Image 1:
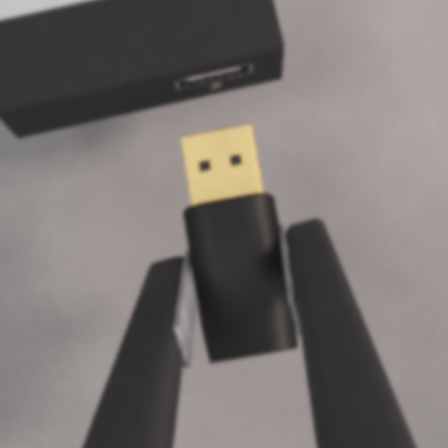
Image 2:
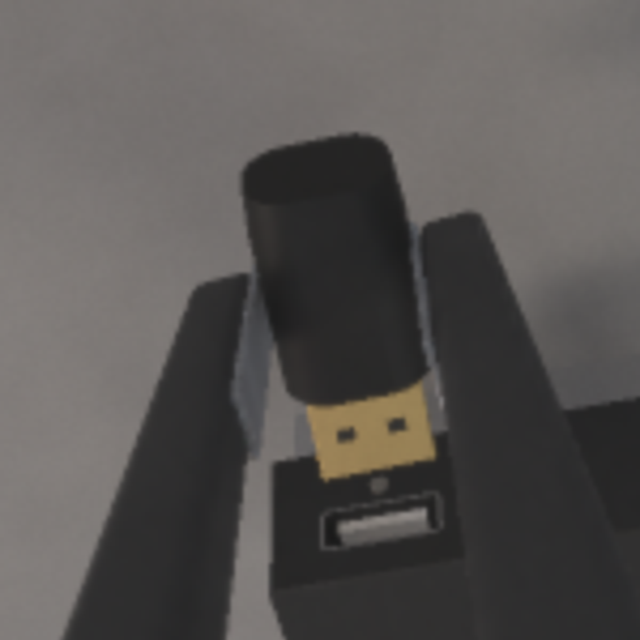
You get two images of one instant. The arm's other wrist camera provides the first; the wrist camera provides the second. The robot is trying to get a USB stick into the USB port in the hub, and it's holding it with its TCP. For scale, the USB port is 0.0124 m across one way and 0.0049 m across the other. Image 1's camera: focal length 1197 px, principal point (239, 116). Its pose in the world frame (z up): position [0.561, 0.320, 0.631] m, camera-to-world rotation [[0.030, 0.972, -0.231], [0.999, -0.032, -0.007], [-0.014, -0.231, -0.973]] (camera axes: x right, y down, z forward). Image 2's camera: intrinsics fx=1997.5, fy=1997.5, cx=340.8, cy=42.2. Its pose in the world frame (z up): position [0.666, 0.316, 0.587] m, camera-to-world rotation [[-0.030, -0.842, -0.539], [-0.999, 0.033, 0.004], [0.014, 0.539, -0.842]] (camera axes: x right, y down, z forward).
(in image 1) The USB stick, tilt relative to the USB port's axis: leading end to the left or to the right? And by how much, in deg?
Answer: 3.2 degrees right
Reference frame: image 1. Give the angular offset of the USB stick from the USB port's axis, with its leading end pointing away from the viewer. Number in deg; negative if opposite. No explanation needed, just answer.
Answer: -0.7
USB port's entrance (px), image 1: (214, 76)
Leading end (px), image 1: (216, 132)
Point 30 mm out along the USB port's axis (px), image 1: (253, 248)
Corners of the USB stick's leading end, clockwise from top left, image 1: (179, 136), (249, 123), (252, 128), (183, 141)
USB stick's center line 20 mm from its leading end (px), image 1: (236, 249)
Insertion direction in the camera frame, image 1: [-0.22, -0.95, 0.23]
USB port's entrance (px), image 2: (381, 521)
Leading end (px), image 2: (377, 455)
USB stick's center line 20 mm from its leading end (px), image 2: (346, 309)
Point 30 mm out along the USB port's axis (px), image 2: (317, 312)
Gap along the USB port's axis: 0.96 cm
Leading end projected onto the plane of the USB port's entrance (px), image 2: (396, 518)
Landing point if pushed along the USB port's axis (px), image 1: (204, 79)
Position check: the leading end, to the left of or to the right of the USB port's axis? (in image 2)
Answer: Right
